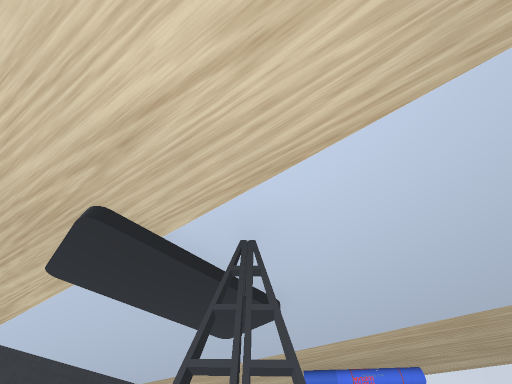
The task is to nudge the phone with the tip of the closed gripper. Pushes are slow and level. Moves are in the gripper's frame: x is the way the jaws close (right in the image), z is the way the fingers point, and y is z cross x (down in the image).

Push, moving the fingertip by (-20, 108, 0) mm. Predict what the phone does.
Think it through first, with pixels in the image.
The push goes from (248, 242) to (230, 324).
In the image, it goes mostly down.
The center of mass is at (178, 289).
The push's line passes right of the center of mass.
Pushing down, right of the center of mass, turns it clockwise.
Answer: It slides, and turns clockwise by about 30° (seen from above).

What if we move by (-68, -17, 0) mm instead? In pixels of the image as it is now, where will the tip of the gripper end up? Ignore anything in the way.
(121, 221)

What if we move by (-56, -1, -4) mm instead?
(148, 247)

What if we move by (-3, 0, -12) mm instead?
(242, 259)

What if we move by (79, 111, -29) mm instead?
(355, 367)
